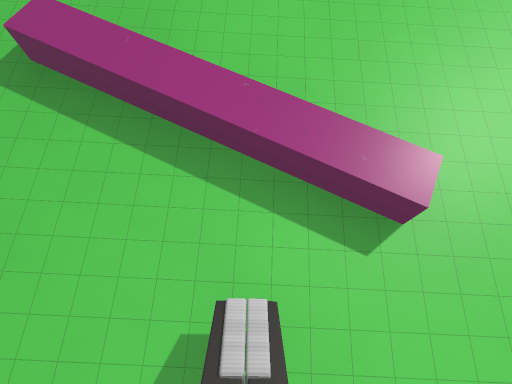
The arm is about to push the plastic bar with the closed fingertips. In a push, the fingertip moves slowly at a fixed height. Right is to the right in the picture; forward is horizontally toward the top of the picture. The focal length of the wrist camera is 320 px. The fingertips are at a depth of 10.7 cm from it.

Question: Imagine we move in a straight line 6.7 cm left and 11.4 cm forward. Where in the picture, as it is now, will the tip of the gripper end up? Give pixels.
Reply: (106, 52)

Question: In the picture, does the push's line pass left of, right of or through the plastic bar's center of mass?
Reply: Left of it

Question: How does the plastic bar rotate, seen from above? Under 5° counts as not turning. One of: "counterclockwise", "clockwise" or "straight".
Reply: clockwise
